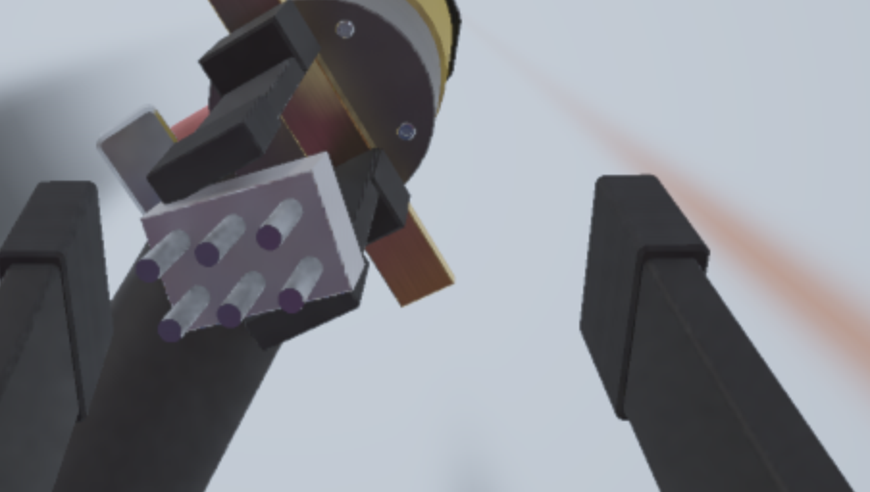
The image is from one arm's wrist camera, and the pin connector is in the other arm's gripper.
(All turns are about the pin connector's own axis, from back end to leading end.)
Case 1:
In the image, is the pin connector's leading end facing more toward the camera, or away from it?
toward
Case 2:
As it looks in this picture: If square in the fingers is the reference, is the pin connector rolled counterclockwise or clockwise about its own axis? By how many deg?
clockwise, 11.7°
